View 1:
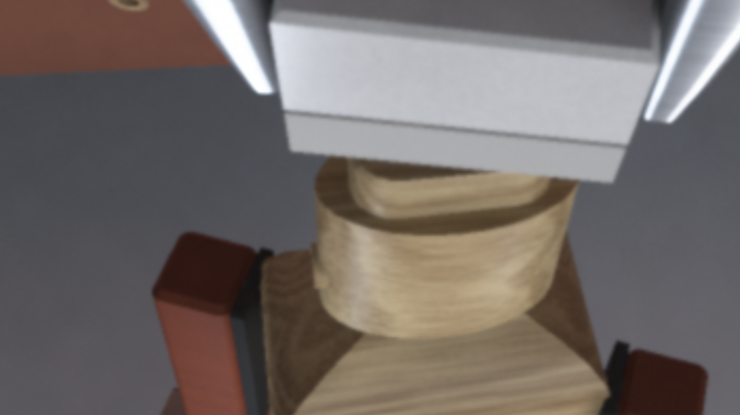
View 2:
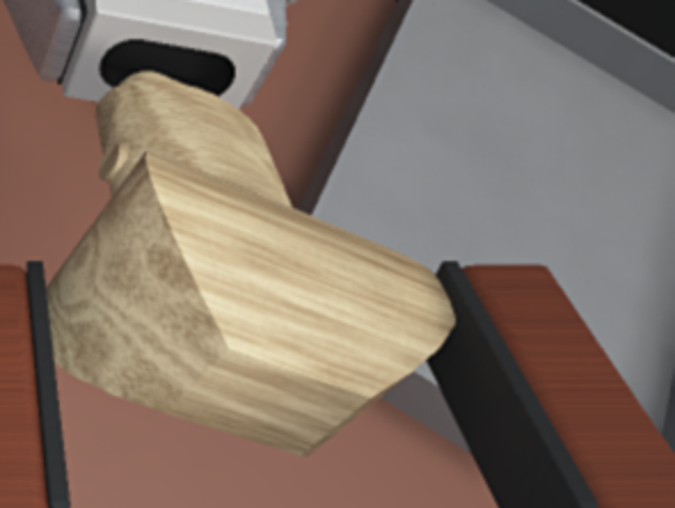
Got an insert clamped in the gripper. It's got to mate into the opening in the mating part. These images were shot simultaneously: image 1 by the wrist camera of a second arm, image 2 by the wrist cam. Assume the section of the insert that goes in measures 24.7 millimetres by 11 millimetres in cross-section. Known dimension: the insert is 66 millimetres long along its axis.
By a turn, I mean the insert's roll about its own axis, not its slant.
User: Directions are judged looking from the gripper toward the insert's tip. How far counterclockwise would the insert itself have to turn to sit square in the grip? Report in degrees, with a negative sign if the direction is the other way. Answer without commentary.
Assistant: +24.6
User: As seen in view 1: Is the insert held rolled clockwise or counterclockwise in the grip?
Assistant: Counterclockwise
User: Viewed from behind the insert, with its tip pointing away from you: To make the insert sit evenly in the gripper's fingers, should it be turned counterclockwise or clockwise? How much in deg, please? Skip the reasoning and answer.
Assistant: Counterclockwise, 24.6 degrees
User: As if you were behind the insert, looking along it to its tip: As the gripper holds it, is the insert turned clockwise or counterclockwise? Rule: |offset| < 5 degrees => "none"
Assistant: Clockwise
